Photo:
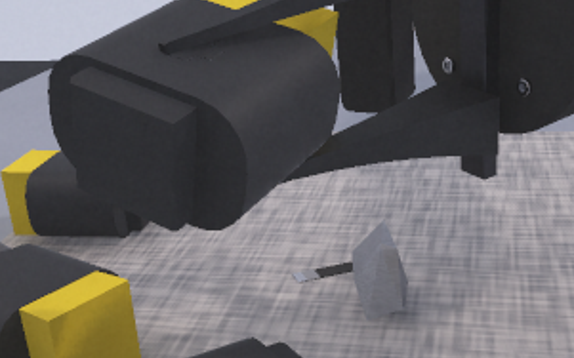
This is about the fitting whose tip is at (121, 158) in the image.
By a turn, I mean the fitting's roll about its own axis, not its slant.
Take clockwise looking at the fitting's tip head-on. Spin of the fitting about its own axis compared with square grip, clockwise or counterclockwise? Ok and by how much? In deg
clockwise, 15°
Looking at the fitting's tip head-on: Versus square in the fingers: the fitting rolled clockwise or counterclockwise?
clockwise
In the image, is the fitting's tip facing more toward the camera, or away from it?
toward
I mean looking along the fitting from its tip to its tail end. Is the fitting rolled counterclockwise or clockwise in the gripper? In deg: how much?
clockwise, 15°
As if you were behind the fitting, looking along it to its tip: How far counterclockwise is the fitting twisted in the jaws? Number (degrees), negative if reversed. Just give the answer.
+15
